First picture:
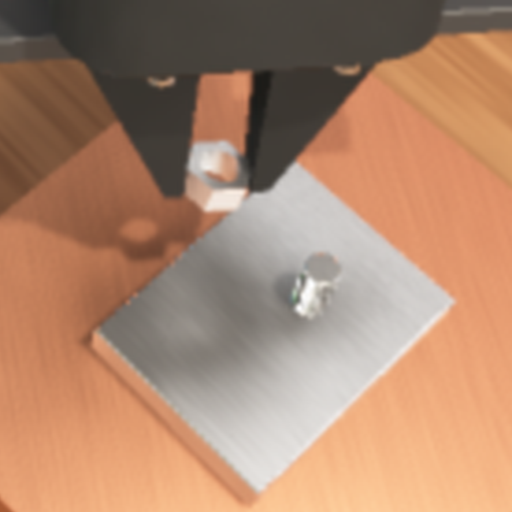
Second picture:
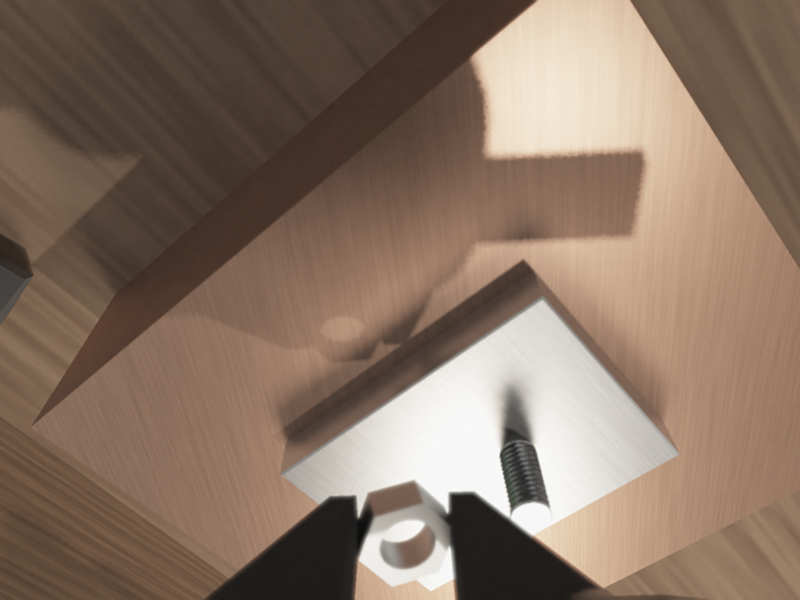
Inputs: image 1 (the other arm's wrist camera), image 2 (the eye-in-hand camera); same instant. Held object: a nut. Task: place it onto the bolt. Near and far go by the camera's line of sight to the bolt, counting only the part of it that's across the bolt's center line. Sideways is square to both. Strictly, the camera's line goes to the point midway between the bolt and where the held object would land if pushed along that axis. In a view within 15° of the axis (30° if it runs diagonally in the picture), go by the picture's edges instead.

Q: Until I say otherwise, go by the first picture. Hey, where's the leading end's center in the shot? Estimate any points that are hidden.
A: (210, 186)
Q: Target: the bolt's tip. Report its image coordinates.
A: (323, 268)
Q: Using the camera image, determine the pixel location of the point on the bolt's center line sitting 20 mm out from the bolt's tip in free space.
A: (341, 227)
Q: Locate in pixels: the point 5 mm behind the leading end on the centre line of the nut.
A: (217, 171)
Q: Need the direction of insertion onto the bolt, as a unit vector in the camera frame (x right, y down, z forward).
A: [-0.01, 0.53, 0.85]
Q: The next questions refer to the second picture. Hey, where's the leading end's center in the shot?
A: (399, 518)
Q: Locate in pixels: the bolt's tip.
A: (531, 517)
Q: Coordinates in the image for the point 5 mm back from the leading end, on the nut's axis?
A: (405, 538)
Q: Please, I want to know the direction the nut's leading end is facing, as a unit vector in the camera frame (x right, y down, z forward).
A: [-0.19, -0.33, 0.92]
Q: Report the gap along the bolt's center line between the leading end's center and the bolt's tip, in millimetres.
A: 12.5 mm
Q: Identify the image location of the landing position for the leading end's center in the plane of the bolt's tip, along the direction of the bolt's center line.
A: (398, 462)
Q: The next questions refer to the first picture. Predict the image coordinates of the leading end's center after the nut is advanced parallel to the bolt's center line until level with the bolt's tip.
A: (203, 213)
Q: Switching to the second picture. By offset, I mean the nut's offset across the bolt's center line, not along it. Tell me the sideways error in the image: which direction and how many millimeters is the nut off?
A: Left, 22.0 mm
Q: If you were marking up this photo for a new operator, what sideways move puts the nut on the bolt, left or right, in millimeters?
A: Right, 22.0 mm
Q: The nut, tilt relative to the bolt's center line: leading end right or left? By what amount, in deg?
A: Left, 12°
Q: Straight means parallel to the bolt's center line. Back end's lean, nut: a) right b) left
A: a
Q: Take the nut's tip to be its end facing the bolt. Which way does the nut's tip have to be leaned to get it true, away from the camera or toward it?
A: Toward
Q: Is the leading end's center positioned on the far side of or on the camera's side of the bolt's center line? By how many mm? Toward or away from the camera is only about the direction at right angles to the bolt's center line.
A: Camera's side, 16.9 mm
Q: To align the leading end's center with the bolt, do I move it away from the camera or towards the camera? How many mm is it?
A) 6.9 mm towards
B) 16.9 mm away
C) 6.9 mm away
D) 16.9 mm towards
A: B
